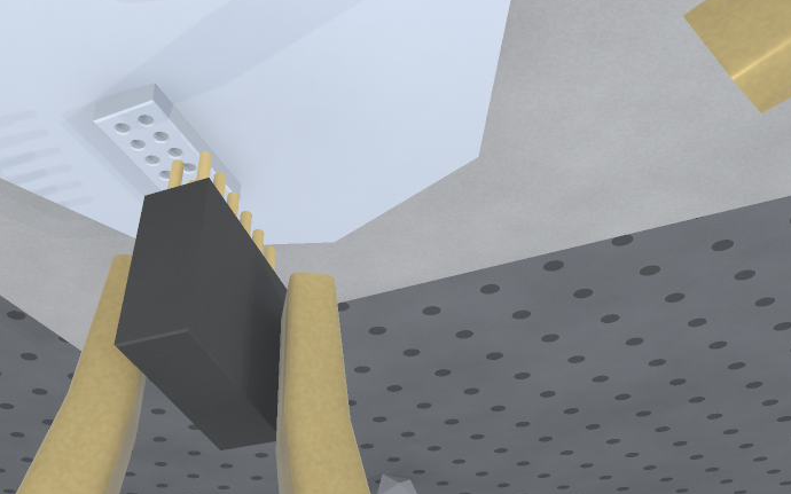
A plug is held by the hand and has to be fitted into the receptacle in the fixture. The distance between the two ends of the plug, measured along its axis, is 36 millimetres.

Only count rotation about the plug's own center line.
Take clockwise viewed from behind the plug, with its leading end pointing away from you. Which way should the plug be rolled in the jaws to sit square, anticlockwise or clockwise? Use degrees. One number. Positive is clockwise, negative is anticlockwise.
30
